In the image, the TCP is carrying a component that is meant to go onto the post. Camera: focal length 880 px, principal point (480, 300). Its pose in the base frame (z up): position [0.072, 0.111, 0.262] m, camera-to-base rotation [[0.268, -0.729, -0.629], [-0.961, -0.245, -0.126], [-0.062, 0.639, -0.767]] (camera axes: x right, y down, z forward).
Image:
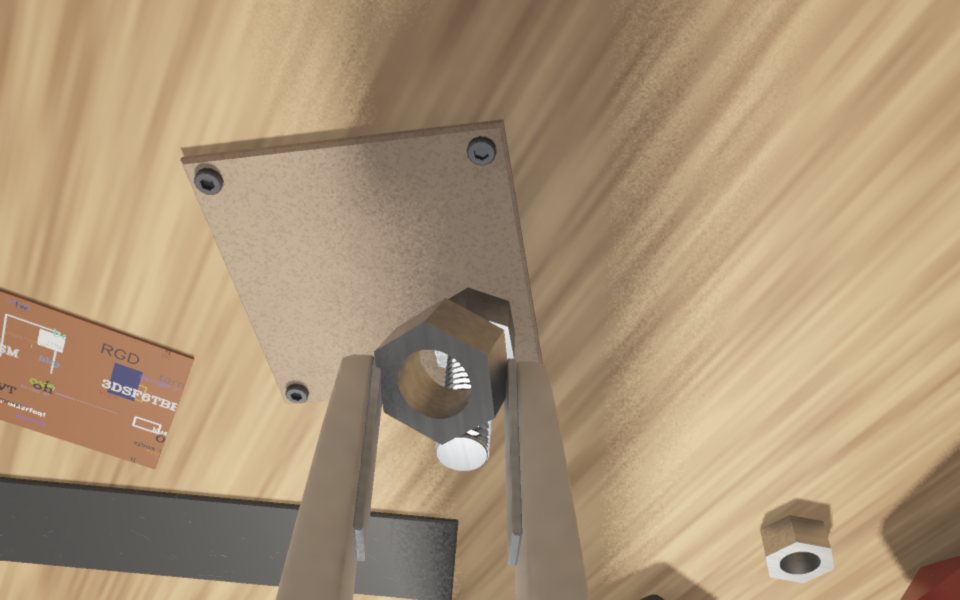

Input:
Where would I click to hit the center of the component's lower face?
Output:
(453, 357)
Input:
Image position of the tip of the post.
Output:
(461, 454)
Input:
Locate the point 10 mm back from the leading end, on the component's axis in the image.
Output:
(434, 384)
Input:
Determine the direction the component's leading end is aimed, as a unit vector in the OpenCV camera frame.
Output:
[0.29, -0.37, 0.88]
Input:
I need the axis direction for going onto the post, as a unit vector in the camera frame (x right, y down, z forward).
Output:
[0.06, -0.64, 0.77]
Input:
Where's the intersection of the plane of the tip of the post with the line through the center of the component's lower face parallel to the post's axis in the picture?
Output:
(461, 296)
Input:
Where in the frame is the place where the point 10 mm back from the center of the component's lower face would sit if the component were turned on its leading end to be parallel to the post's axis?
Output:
(448, 400)
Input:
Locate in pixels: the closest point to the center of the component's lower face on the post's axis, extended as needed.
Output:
(455, 517)
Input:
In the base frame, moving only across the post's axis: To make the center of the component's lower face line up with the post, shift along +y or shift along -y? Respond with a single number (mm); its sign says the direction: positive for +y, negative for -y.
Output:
-11.5
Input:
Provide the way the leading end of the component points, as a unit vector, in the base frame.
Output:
[-0.21, -0.30, -0.93]
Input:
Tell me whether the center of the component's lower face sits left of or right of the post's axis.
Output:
Left
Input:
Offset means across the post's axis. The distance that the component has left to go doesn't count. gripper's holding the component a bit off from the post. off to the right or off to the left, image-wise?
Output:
to the left
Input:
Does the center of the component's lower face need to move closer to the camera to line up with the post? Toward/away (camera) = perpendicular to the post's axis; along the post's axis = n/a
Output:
No
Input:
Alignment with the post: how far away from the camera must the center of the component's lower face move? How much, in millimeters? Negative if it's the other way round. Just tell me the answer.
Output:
44.4
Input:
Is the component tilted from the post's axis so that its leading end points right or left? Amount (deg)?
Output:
Right, 15 deg
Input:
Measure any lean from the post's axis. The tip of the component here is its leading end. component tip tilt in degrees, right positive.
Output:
15
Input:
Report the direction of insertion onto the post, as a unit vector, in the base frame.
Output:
[0.00, 0.00, -1.00]
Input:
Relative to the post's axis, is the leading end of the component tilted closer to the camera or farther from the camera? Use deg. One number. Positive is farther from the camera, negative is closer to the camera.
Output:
16
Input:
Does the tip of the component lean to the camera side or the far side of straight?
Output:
It leans to the far side, by 16°.
